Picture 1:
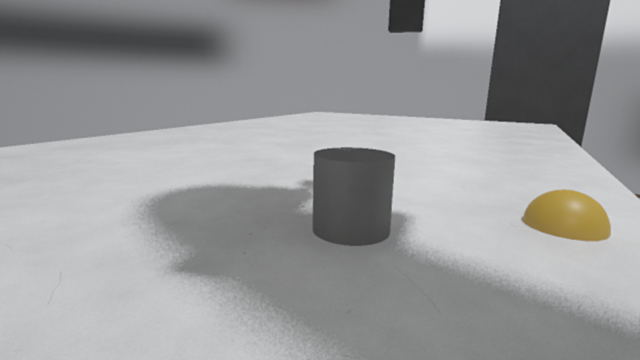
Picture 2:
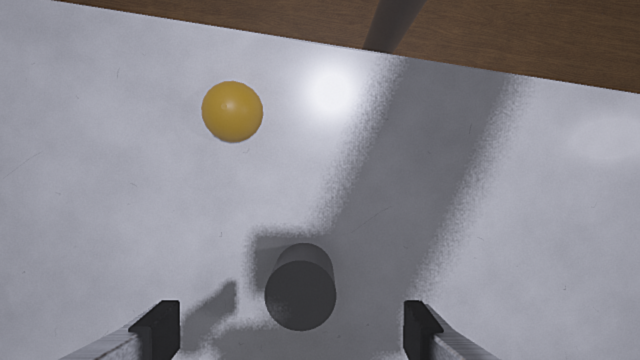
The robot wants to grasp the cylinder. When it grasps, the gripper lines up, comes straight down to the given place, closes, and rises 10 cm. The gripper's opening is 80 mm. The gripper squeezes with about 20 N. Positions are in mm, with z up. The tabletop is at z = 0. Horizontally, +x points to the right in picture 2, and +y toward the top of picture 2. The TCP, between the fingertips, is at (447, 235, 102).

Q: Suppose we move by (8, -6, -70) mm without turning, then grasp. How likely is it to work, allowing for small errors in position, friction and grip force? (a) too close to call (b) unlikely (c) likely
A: c

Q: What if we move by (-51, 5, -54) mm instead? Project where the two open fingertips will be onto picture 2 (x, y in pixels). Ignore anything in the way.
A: (129, 263) and (279, 263)

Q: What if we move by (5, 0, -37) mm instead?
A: (226, 285) and (393, 285)

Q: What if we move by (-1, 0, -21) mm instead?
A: (201, 298) and (387, 299)
